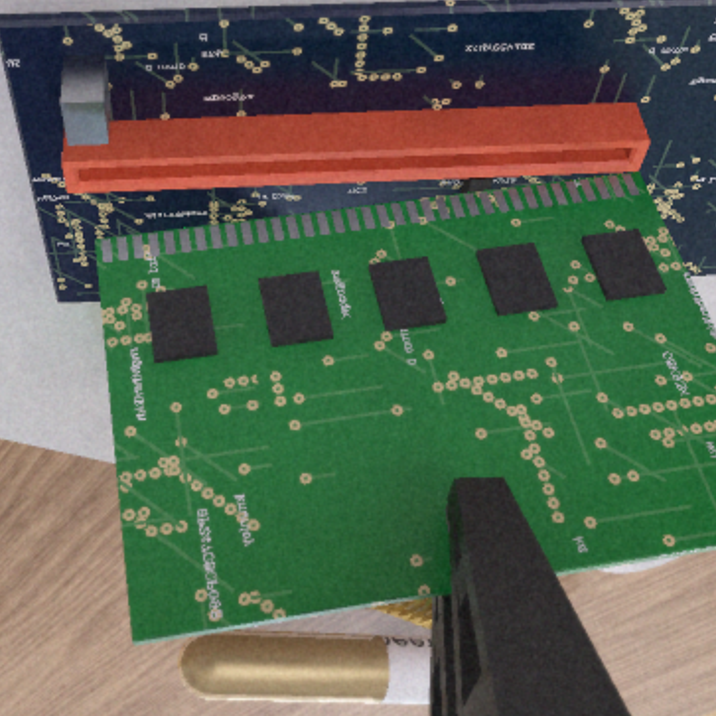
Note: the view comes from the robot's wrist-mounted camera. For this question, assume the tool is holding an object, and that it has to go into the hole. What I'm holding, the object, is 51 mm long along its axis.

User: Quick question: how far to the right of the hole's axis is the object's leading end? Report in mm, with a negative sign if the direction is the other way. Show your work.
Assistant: Leading end at x=373, y=207, hole at x=357, y=166
Gap along the axis ≈ 5.6 mm
Pushed straight in, it lands at x=368, y=175
Its miss has a component of 9.4 px to the right
Scale that way ≈ 7.46 px/mm
Offset = 9.4 / 7.46 = 1.3 mm
=> 1.3

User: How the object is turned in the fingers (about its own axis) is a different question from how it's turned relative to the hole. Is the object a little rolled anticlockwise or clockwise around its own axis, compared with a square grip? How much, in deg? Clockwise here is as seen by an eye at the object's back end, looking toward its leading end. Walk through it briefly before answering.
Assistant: Across its leading end, its midline runs from x=107, y=240 to x=626, y=175
Square in the fingers, that would run from x=107, y=240 to x=626, y=175
So it's rolled about 0°
=> 0 degrees

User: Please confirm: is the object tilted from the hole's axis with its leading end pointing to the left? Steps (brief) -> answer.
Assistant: Leading end at x=373, y=207
30 mm back along its center line: x=432, y=409
If it were straight, that would be at x=405, y=410
The difference has a component of 26.6 px to the right
At about 8.7 px/mm, that's 26.6 / 8.7 = 3.1 mm
Its back end leans asin(3.1 / 30) = 6° that way, so its leading end points to the left
=> yes

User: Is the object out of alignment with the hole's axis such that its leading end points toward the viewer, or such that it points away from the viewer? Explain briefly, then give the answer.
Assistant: If it were straight, the object would be seen about 52° from end-on
It's seen about 54° from end-on
Its back end leans 54 - 52 = 2° away from the viewer, so its leading end points toward the viewer
=> toward

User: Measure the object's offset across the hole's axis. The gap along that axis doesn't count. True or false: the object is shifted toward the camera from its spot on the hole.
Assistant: False

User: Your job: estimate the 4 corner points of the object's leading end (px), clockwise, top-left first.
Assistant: x=106, y=236, x=628, y=171, x=624, y=179, x=107, y=244
